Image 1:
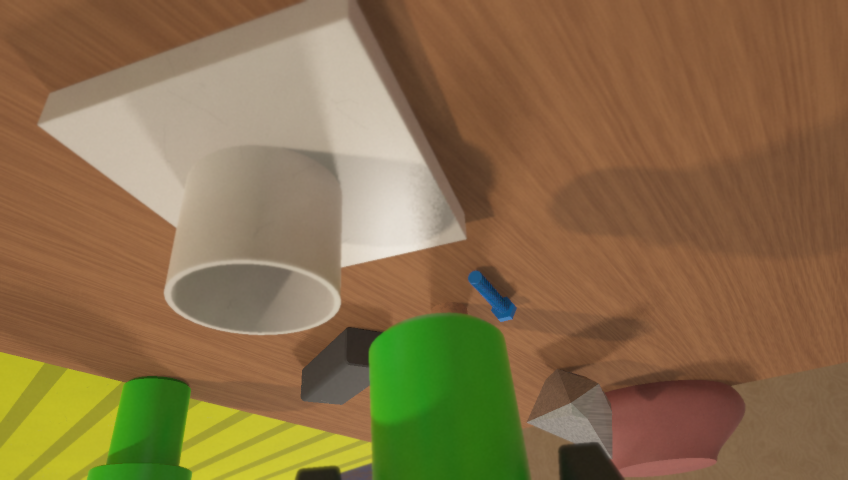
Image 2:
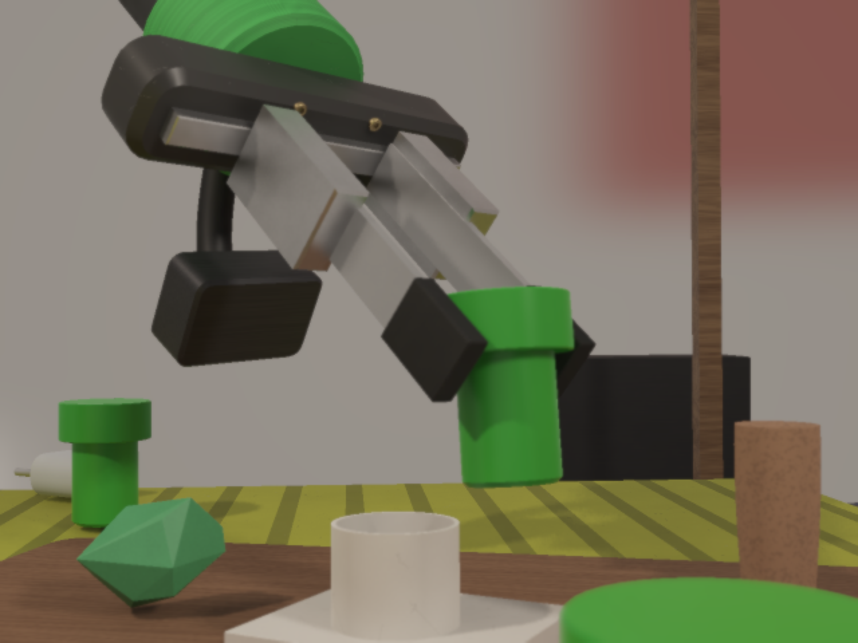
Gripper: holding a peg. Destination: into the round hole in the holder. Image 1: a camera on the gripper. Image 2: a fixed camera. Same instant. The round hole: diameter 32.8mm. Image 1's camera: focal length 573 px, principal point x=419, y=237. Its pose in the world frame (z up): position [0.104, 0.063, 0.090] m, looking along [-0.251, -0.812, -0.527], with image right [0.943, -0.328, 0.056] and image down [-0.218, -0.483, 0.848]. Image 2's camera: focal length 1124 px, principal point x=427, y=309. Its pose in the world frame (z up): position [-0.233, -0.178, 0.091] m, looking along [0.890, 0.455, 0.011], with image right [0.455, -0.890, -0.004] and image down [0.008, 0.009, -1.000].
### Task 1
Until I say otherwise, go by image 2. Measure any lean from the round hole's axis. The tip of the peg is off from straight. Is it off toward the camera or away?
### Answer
toward
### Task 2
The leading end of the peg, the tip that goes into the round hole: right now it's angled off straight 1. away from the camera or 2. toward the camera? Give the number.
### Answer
2
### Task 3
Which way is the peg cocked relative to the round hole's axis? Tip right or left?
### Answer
right
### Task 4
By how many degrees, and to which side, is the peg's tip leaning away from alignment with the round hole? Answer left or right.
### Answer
3 degrees, right
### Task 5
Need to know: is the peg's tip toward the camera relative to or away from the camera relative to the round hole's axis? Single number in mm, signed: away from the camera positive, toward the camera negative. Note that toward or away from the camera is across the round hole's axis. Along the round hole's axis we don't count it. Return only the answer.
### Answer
+20.0
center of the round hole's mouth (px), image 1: x=255, y=302
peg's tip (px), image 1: x=436, y=343
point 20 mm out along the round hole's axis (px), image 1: x=245, y=397
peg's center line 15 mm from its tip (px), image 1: x=443, y=410
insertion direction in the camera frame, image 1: [-0.06, -0.85, 0.53]
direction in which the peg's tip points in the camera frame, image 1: [-0.08, -0.79, 0.61]
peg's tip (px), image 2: x=512, y=484
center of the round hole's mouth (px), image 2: x=395, y=522
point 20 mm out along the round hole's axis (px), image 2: x=395, y=449
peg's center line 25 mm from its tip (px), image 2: x=506, y=398
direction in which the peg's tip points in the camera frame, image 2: [0.06, 0.99, -0.10]
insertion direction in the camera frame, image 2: [0.00, 1.00, -0.01]
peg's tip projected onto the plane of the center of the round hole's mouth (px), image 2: x=512, y=510
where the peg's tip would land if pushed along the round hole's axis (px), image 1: x=434, y=311
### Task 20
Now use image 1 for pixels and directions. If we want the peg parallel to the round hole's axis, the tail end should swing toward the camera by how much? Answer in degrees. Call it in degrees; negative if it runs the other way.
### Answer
-6
